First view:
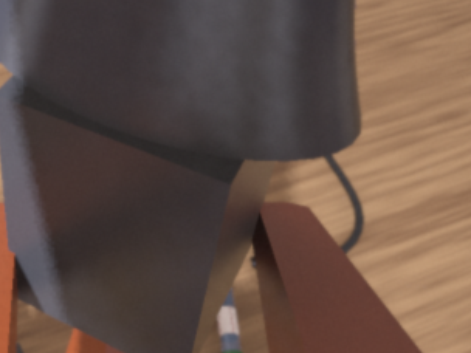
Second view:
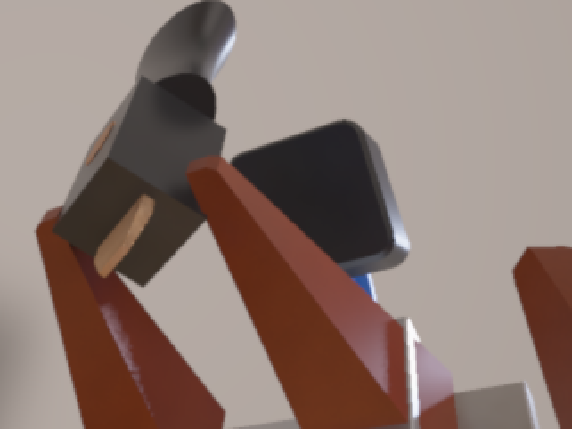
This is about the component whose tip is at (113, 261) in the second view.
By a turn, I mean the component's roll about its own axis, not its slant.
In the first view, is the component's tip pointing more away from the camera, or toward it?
Away
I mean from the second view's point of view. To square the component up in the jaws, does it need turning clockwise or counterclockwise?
Clockwise
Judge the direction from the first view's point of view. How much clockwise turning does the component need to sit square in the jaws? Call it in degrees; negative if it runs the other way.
-30
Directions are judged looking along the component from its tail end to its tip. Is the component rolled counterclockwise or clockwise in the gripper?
Clockwise
